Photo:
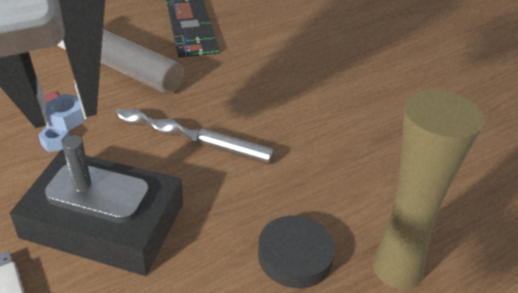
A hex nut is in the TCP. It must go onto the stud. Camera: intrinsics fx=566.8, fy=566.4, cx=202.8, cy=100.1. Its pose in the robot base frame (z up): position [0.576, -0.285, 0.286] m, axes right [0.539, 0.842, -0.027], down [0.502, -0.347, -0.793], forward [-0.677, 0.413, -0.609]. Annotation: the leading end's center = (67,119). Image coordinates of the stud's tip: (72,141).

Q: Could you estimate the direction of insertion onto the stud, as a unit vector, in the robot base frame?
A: [0.00, 0.00, -1.00]

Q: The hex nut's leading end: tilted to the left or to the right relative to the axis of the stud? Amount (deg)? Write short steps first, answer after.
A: Leading end at (67,119)
10 mm back along its center line: (63,105)
If it were straight, that would be at (64,105)
The difference has a component of 1.1 px to the left
At about 1.84 px/mm, that's 1.1 / 1.84 = 0.6 mm
Its top leans asin(0.6 / 10) = 3° that way, so its leading end points to the right
Answer: right, 3°

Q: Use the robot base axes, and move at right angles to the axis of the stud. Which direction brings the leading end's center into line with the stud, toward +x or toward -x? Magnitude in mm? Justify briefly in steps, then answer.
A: Move to the right ≈ 0.0 mm, along [0.25, 0.97, 0.00]
Move further from the camera ≈ -0.1 mm, along [-0.97, 0.25, 0.00]
x: 0.0 × 0.25 + -0.1 × -0.97 = 0.1 mm
Answer: +x, 0.1 mm

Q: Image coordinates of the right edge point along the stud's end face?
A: (82,139)

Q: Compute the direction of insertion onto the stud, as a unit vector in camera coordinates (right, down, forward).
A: [0.03, 0.79, 0.61]

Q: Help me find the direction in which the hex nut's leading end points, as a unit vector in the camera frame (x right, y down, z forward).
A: [0.08, 0.78, 0.62]

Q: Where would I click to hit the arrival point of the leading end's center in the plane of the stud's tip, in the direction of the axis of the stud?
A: (72,141)
